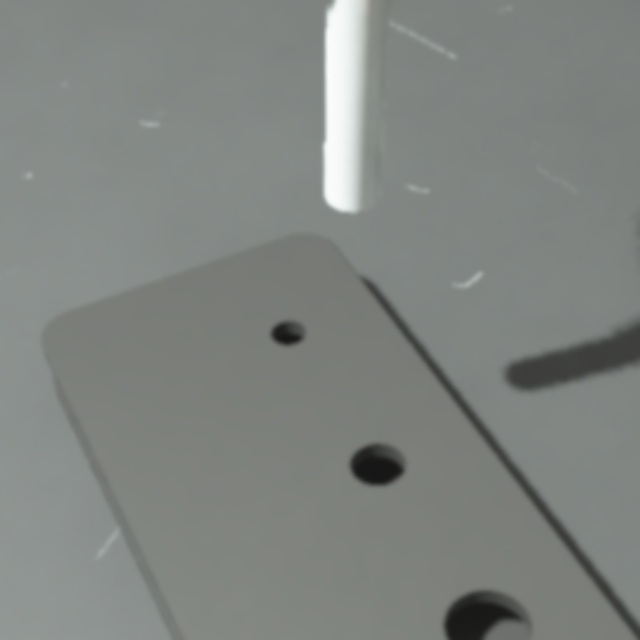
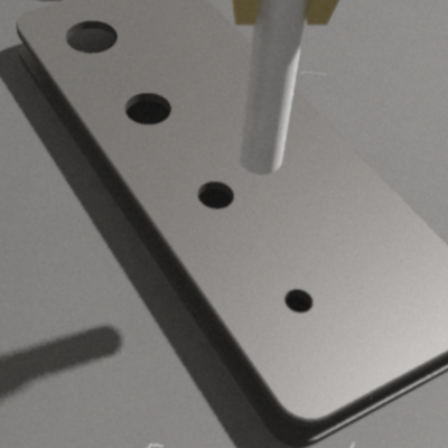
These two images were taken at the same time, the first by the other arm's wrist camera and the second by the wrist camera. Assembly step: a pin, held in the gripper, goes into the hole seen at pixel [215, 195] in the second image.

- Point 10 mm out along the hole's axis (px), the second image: [220, 164]
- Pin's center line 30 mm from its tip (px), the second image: [278, 23]
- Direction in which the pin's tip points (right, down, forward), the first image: [0.02, 0.60, 0.80]
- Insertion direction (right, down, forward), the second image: [0.00, 0.65, 0.76]
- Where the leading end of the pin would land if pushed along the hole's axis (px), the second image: [239, 266]
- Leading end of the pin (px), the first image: [353, 198]
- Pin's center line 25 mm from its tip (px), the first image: [359, 19]
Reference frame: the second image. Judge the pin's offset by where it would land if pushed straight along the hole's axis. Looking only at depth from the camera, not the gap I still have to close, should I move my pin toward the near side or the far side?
Toward the far side.
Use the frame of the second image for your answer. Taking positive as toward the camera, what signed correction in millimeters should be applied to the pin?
-18 mm
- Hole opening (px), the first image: [377, 464]
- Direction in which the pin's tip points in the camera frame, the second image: [0.04, 0.65, 0.76]
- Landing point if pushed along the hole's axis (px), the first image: [356, 370]
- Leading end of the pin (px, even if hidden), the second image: [260, 161]
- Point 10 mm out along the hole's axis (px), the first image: [377, 417]
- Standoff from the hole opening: 32 mm
